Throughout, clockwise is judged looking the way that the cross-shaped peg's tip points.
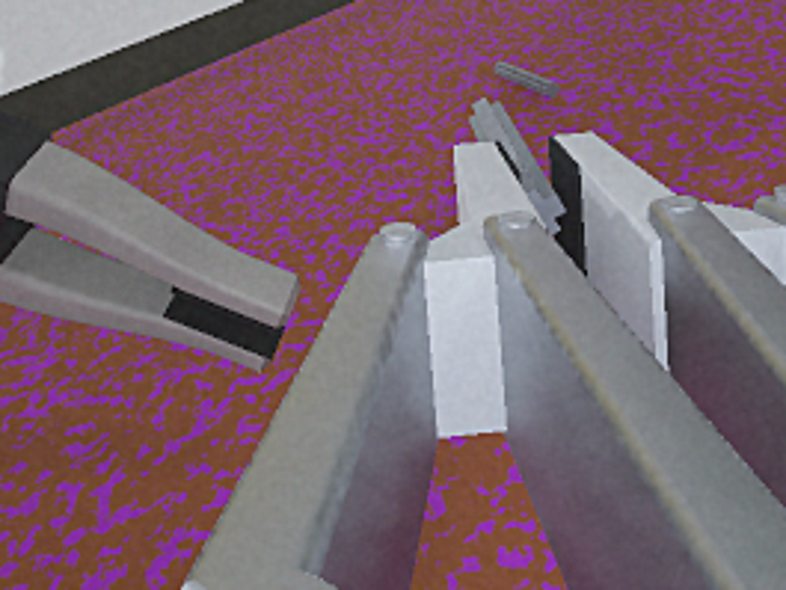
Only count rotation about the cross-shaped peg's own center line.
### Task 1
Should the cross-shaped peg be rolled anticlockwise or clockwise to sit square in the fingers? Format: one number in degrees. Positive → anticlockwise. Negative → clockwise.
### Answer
-27
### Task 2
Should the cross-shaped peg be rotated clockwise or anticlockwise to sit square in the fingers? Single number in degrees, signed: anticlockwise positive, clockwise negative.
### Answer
-27
